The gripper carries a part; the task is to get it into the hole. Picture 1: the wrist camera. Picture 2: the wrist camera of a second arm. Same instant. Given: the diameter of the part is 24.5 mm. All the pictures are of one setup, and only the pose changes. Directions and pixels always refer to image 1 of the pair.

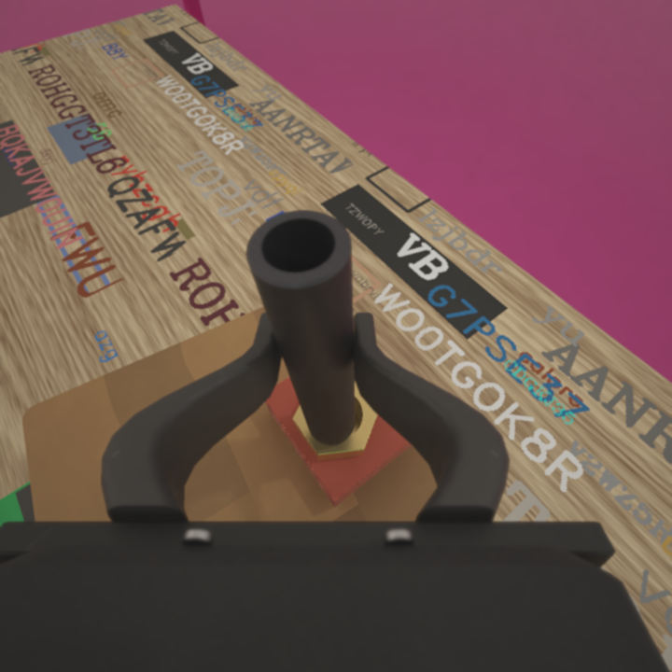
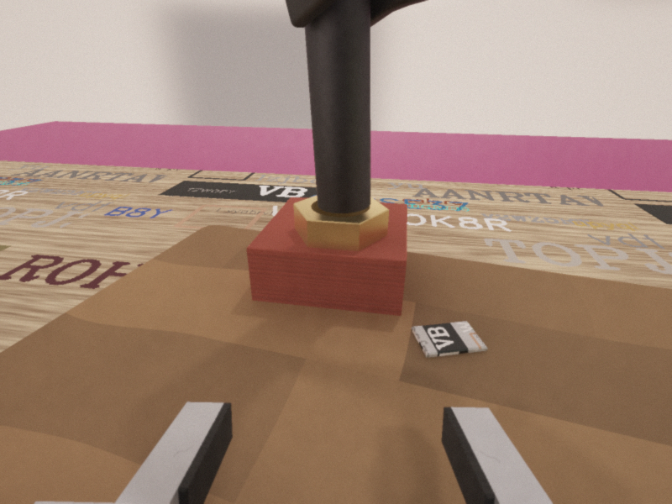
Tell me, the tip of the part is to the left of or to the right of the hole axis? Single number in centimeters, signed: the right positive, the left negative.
-0.27
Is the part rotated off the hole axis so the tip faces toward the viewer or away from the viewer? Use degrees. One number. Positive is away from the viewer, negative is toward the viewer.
-1
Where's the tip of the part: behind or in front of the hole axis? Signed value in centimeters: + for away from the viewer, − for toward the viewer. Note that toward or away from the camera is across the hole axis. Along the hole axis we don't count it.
-0.50
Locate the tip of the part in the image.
(331, 421)
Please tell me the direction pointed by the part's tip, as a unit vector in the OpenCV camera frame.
[0.05, 0.52, 0.85]

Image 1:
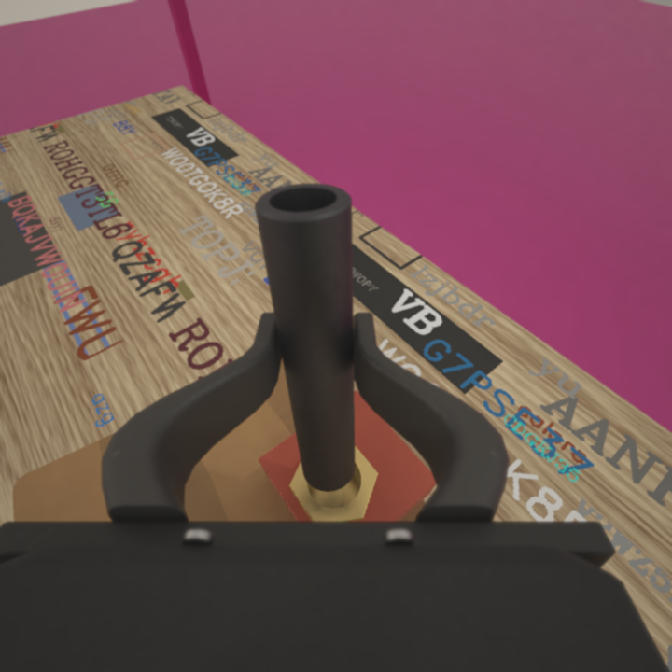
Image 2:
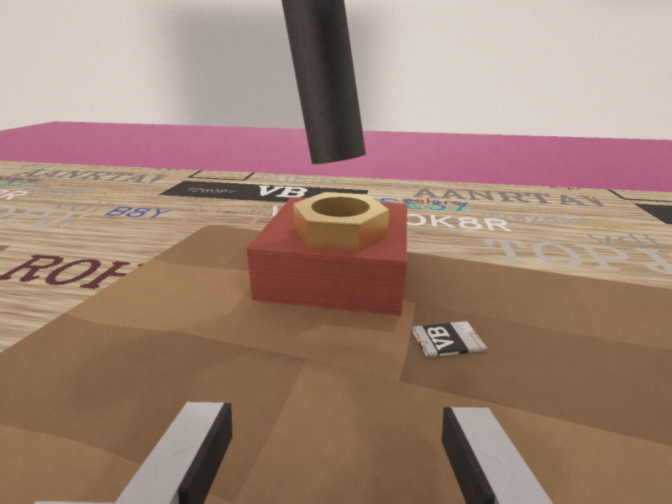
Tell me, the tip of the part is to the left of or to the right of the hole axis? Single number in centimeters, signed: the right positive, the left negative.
-0.21
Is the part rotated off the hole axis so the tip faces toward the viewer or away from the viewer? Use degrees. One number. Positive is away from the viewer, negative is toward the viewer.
-13
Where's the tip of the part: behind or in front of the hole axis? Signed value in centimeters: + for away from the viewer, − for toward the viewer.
-0.06
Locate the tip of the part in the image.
(328, 466)
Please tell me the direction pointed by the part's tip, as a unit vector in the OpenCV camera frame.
[0.04, 0.76, 0.64]
